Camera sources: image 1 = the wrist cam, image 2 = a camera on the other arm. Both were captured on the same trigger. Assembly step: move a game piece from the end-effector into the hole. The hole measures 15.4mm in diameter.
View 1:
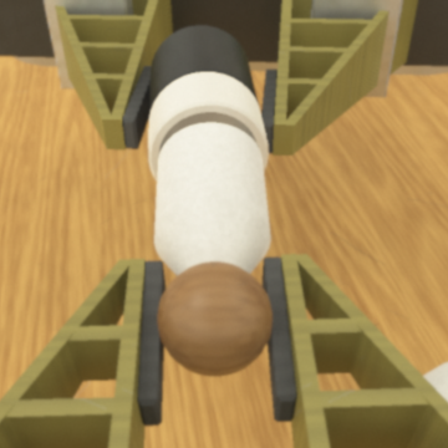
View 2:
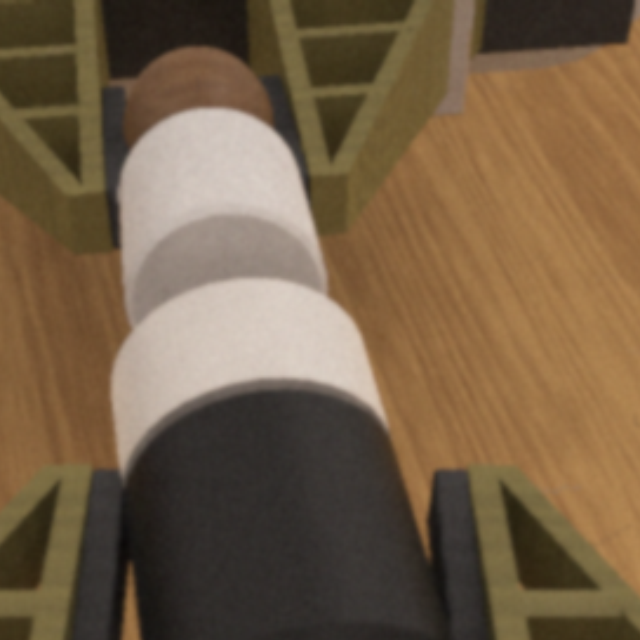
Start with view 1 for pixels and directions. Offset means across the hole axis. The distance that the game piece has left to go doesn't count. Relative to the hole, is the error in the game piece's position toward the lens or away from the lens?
Toward the lens
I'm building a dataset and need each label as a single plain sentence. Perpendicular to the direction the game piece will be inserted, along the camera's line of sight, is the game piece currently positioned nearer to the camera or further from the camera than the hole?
It is positioned nearer to the camera.
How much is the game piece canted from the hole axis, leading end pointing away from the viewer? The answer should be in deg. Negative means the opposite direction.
-7
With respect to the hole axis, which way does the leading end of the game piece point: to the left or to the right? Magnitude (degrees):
right, 3°
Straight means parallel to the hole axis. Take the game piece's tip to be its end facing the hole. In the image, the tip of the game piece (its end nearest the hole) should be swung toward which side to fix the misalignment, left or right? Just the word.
left
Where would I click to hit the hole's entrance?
[208, 158]
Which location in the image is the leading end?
[210, 163]
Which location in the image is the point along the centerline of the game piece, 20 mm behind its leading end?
[213, 269]
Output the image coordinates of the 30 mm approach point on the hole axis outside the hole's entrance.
[223, 295]
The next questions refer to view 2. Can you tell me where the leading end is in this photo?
[227, 300]
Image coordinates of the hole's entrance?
[239, 377]
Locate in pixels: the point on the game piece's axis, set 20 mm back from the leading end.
[206, 169]
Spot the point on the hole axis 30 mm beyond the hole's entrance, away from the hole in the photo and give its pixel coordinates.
[189, 137]
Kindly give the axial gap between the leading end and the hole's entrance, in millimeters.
5.4 mm
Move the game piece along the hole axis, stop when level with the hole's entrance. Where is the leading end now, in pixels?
[238, 351]
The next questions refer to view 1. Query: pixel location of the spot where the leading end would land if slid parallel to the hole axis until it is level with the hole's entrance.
[208, 144]
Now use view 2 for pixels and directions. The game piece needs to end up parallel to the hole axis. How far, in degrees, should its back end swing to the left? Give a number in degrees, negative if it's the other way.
1
